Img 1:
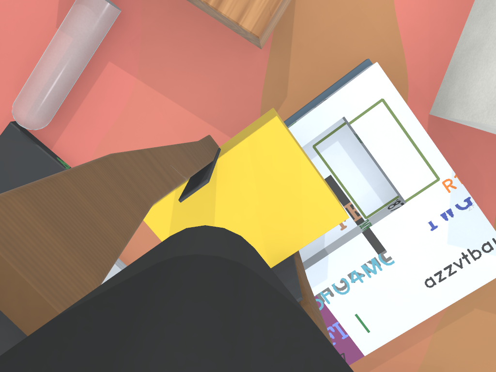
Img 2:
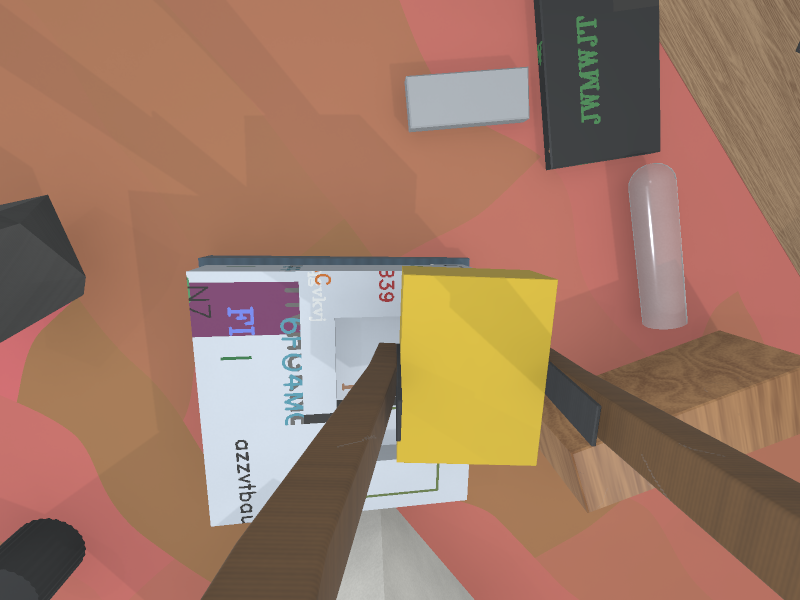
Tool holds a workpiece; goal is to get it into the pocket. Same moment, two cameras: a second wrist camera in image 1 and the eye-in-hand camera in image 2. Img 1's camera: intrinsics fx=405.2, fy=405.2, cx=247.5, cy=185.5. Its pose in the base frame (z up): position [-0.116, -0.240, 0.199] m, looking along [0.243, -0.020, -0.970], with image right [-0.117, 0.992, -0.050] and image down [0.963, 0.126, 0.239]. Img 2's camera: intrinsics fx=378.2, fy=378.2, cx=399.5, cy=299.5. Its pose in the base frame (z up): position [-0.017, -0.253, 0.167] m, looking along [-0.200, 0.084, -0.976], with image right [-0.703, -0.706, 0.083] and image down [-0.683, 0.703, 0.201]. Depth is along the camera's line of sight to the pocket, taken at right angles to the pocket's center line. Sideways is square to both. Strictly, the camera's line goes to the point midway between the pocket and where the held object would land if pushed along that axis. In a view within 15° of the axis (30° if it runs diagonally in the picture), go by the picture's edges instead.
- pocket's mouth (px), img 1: (316, 201)
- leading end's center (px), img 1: (245, 195)
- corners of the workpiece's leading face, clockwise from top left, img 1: (154, 194), (273, 107), (336, 195), (220, 272)
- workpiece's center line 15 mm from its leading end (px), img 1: (244, 208)
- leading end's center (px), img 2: (460, 349)
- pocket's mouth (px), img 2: (394, 390)
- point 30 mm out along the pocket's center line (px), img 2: (408, 431)
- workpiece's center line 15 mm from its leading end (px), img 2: (468, 364)
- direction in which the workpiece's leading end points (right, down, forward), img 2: [-0.01, -0.19, 0.98]
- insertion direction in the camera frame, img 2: [-0.16, -0.20, 0.97]
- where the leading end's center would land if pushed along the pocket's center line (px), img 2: (450, 339)
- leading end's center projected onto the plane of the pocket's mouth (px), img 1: (248, 189)
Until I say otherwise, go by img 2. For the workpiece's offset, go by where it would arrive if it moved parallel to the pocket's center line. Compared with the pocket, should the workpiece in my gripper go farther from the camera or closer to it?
It should go farther from the camera.
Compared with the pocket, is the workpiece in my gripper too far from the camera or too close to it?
It's too close to the camera.
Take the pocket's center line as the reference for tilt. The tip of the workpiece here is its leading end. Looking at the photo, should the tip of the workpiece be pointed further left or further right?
It should be pointed further left.
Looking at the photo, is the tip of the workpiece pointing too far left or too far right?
It's pointing too far right.
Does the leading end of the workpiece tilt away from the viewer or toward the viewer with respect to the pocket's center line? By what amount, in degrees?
5° away
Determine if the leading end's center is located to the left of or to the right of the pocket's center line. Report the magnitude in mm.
29.3 mm right
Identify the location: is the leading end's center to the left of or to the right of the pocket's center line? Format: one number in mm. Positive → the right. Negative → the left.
29.3
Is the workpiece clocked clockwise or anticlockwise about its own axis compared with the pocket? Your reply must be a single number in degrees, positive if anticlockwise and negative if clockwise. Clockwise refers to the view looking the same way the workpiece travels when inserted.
-1
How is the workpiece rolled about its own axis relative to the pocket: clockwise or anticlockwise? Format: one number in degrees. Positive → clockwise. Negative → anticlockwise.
1
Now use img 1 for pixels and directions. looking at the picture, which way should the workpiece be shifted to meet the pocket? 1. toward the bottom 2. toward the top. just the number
1
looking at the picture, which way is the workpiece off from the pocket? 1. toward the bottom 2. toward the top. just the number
2
